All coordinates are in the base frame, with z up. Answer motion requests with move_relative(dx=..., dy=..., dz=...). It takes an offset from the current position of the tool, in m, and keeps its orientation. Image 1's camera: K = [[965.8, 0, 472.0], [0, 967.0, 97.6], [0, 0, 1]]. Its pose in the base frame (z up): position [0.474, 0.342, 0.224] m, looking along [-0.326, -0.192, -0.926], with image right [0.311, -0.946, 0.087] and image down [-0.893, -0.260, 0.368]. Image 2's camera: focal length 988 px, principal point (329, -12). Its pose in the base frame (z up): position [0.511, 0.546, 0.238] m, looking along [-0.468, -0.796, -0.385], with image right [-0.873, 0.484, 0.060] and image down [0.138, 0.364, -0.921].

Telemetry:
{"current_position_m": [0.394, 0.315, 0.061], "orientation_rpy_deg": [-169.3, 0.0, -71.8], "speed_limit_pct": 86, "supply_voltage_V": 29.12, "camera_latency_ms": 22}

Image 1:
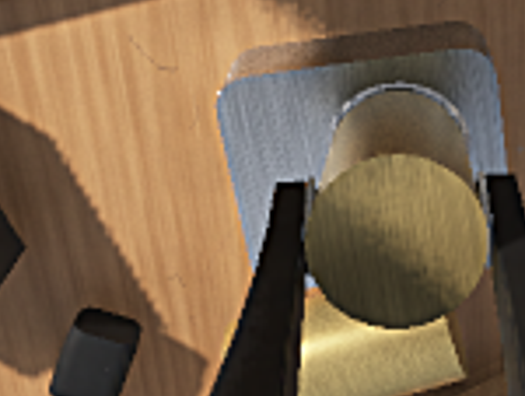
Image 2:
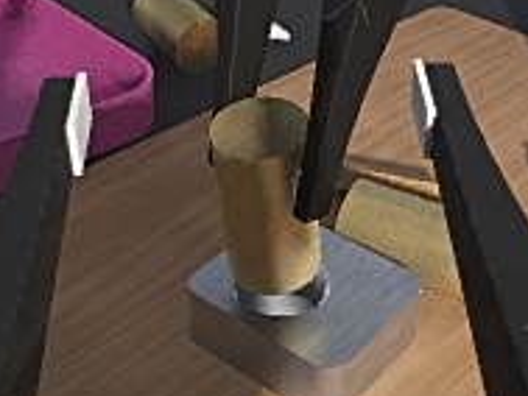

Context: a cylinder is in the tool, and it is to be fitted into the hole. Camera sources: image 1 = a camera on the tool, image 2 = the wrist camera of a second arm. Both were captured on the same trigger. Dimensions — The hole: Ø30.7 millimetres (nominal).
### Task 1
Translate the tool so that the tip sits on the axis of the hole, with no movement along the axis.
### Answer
move_relative(dx=-0.003, dy=-0.001, dz=0.000)

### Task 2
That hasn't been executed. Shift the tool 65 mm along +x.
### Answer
move_relative(dx=0.065, dy=0.000, dz=0.000)
